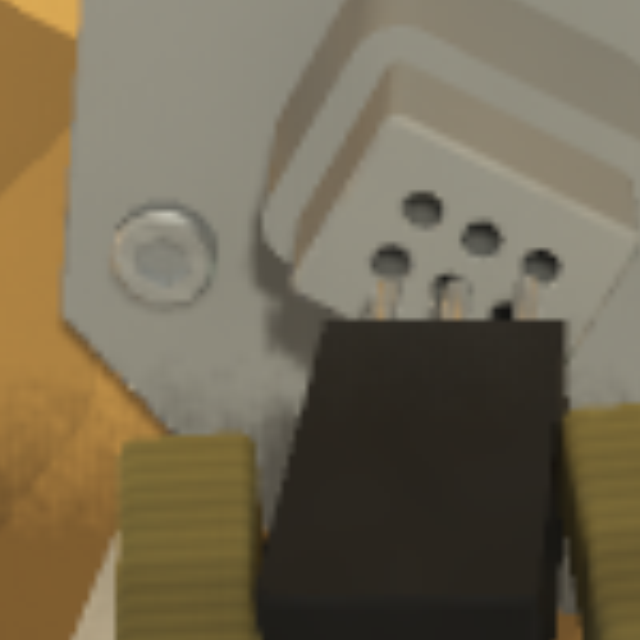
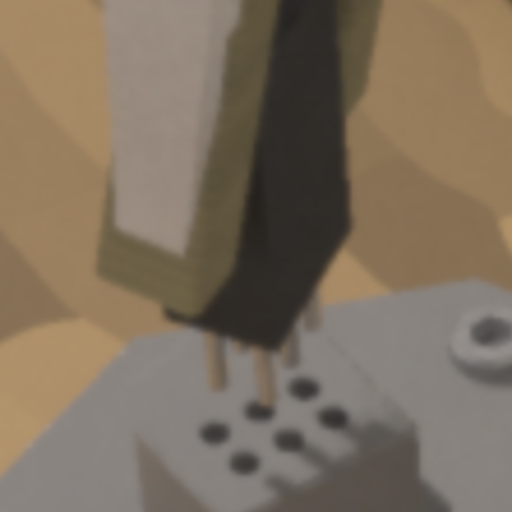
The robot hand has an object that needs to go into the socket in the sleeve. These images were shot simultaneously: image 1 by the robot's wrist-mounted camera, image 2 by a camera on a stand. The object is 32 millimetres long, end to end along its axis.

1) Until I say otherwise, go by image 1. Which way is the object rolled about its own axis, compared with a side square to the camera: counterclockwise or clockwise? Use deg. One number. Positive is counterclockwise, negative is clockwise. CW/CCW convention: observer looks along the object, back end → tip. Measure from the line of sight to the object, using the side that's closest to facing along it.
11
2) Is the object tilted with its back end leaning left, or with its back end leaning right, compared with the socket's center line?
Left
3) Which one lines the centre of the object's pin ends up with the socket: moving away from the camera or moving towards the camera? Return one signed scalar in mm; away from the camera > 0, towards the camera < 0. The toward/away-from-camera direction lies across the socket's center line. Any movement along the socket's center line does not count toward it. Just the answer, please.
0.2
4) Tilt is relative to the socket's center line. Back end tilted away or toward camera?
away
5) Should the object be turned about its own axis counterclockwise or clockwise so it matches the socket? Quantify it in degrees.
Clockwise, 31 degrees
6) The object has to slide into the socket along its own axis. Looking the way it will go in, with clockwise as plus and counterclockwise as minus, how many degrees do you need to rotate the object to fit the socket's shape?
+31°
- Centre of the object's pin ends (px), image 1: [460, 319]
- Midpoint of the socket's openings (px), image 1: [465, 267]
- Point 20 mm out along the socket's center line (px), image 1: [467, 449]
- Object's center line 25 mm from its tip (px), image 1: [415, 590]
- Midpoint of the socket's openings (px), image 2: [275, 424]
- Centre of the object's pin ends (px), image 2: [265, 353]
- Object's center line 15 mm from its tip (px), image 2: [251, 194]
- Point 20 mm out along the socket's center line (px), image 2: [258, 197]
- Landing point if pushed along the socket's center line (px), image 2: [271, 426]
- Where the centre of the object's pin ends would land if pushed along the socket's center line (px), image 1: [460, 264]
